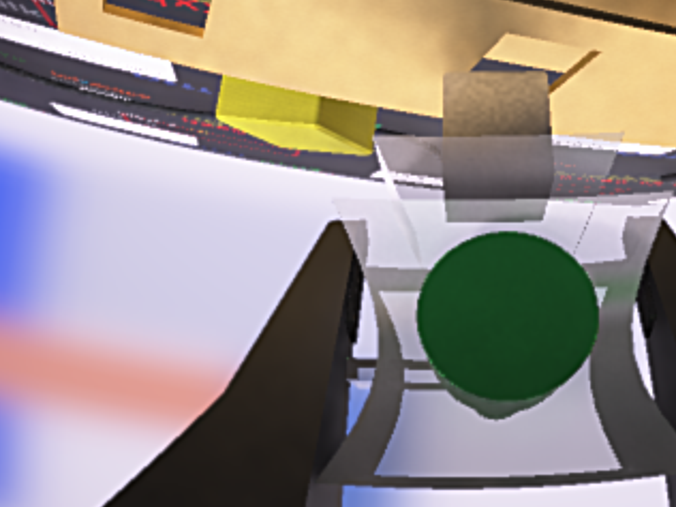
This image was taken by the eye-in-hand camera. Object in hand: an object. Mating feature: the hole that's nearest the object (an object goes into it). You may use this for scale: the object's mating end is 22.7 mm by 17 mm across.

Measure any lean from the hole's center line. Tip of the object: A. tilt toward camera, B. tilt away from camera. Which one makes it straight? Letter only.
A

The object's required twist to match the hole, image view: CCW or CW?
CW

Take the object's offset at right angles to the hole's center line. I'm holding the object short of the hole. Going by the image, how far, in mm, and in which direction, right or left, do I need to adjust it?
5.5 mm, right

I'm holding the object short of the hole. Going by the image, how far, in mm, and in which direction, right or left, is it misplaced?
5.5 mm, left
